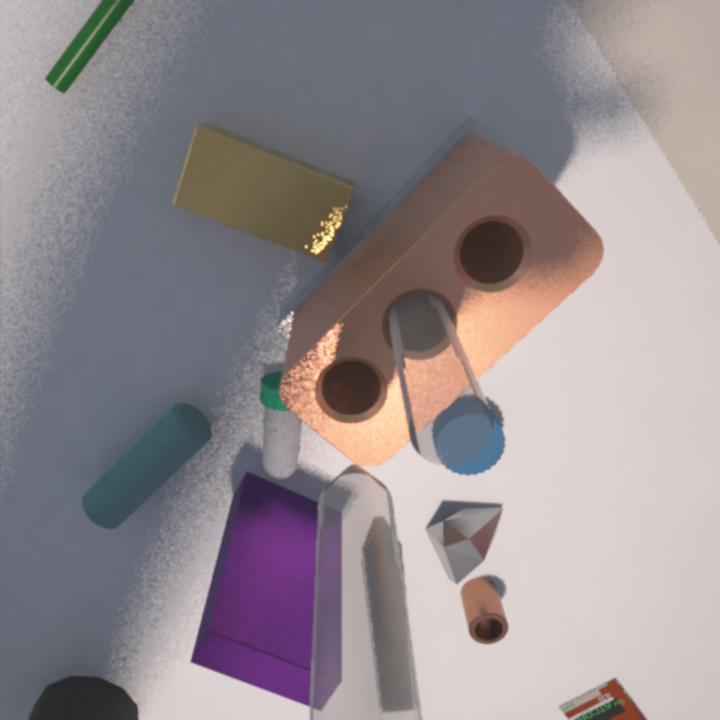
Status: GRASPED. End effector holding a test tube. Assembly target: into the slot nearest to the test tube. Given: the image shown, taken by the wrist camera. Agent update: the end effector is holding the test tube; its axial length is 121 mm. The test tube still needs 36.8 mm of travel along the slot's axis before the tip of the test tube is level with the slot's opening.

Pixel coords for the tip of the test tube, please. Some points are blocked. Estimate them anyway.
[354, 471]

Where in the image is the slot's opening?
[351, 391]

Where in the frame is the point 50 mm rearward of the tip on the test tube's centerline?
[360, 599]

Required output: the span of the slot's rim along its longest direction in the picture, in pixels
60 px

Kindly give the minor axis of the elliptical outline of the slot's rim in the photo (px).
55 px

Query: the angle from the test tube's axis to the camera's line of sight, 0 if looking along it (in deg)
30°

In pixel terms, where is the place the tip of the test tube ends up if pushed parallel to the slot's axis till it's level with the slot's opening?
[352, 410]

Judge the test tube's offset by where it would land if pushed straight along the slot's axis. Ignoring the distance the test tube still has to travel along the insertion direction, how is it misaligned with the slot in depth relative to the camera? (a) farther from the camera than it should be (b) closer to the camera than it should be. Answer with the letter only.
a
